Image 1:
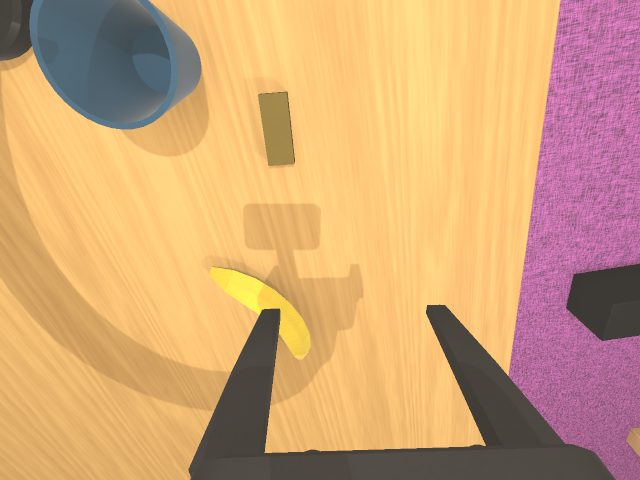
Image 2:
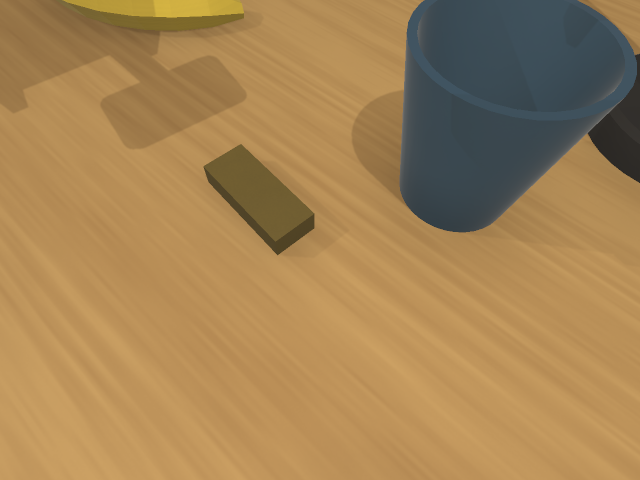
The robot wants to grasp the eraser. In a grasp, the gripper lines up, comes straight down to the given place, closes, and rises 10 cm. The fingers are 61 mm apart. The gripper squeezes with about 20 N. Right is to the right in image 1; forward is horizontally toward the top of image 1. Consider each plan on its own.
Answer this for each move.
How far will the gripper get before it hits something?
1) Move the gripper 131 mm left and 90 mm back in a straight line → All the way
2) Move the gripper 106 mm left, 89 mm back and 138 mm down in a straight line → All the way
